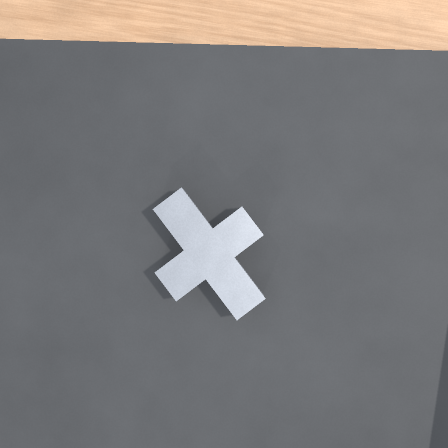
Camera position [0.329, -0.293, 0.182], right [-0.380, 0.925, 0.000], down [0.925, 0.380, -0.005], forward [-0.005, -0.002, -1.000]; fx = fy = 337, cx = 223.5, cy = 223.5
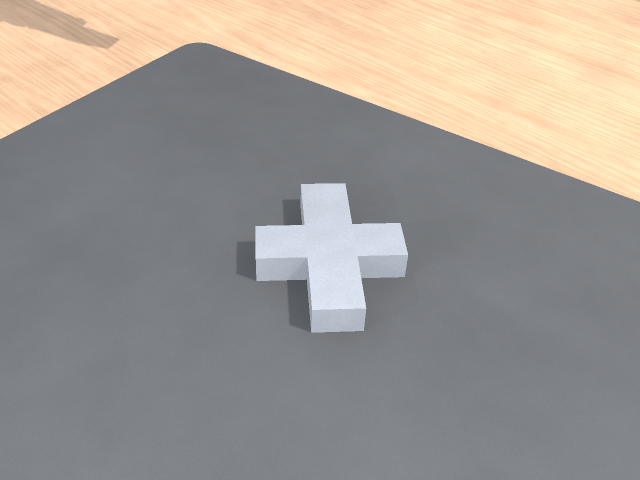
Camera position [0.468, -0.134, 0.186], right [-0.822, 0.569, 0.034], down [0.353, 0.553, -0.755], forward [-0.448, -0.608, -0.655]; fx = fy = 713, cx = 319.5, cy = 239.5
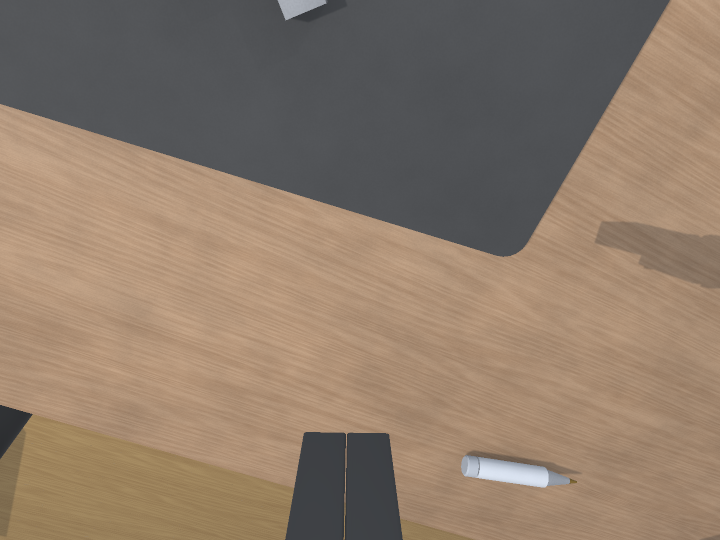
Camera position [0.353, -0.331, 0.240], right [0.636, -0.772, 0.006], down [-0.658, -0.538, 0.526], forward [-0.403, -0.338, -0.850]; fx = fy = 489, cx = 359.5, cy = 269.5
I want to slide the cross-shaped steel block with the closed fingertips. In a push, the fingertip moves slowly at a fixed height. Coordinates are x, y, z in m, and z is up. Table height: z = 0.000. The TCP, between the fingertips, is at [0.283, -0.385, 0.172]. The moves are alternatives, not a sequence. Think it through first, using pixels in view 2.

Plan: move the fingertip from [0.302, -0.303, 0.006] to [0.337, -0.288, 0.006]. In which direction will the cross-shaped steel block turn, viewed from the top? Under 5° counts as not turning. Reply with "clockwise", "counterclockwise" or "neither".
Center of mass: [329, 251]
Path: [403, 201] to [355, 252]
Looking along the push, its line passes 0.008 m left of the center of mass.
Pushing on the left turns it clockwise.
Answer: clockwise

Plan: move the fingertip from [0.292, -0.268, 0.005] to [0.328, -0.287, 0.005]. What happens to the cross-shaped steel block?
Center of mass: [329, 251]
Path: [478, 241] to [376, 248]
Looking along the push, its line passes 0.001 m right of the center of mass.
That leaves almost no lever to turn it.
Answer: It slides along with almost no turn.

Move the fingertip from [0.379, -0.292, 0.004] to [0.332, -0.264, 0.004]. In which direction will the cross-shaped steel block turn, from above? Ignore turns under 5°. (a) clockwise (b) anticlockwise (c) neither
Center of mass: [329, 251]
Path: [255, 293] to [405, 289]
Looking along the push, its line passes 0.020 m right of the center of mass.
Pushing on the right turns it counterclockwise.
Answer: b
